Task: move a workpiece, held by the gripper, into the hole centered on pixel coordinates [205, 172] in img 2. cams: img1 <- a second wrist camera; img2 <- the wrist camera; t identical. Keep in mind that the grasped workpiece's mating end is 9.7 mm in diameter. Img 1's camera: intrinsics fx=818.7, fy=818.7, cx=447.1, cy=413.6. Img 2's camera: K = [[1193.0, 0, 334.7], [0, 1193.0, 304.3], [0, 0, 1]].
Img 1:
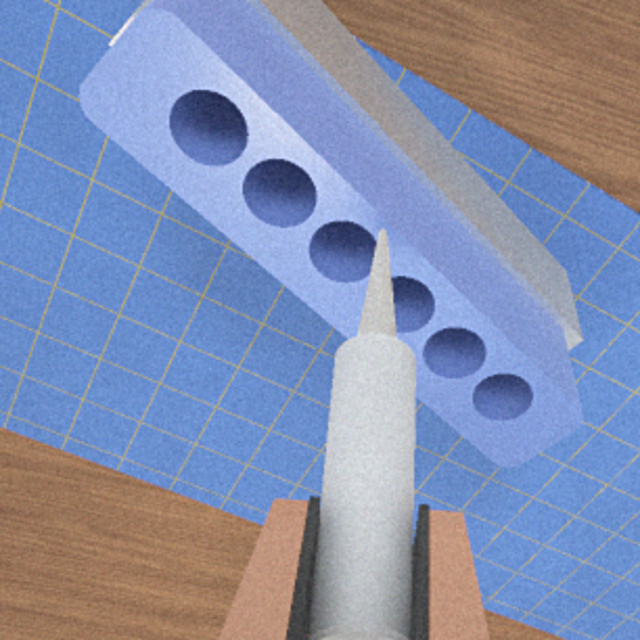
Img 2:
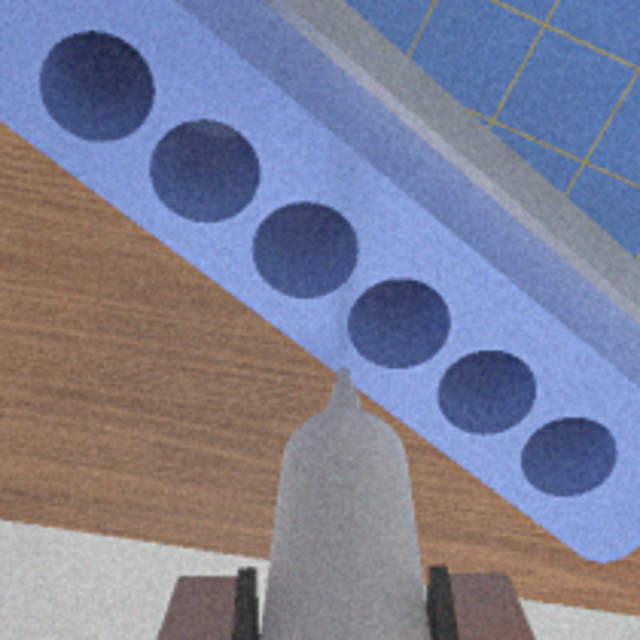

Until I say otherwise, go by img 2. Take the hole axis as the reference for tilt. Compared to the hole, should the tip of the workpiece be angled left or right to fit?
Left.
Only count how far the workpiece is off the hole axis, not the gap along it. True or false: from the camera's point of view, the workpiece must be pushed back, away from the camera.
False
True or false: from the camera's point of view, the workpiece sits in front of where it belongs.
False
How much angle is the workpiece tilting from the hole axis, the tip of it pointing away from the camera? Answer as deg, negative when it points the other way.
13
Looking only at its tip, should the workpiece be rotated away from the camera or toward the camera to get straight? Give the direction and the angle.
Toward the camera, 13°
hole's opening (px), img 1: [454, 353]
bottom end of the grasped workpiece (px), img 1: [383, 232]
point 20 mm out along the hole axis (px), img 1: [456, 399]
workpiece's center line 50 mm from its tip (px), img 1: [373, 392]
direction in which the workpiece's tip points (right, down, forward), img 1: [-0.01, -0.79, 0.61]
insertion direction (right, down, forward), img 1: [-0.01, -0.64, 0.77]
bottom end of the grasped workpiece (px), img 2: [344, 372]
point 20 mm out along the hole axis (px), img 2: [194, 223]
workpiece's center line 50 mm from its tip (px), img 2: [344, 492]
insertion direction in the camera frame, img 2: [-0.02, -0.47, 0.89]
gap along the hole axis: 2.3 mm
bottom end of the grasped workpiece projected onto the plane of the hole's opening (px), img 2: [343, 365]
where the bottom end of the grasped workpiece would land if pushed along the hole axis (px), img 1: [383, 227]
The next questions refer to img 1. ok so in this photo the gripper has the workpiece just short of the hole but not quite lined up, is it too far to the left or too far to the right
too far to the left
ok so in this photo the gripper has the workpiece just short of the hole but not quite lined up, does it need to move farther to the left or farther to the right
farther to the right
